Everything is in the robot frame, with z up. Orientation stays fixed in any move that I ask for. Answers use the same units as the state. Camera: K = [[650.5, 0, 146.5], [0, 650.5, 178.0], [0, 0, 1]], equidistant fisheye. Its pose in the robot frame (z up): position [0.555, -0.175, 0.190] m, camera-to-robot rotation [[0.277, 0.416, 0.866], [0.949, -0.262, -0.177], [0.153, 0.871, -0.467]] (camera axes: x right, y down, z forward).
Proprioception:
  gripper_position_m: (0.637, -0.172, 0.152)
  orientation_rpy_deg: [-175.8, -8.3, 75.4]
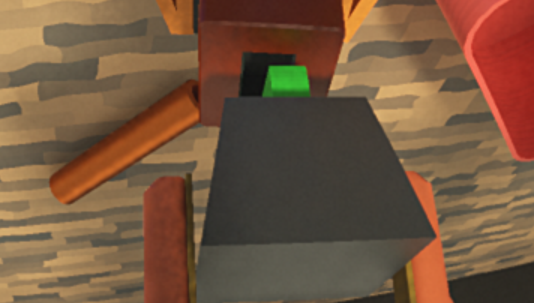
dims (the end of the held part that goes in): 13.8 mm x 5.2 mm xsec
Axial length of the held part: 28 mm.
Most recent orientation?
[-175.8, -8.3, 75.4]

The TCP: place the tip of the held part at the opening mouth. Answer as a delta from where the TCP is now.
(0.001, -0.002, -0.003)
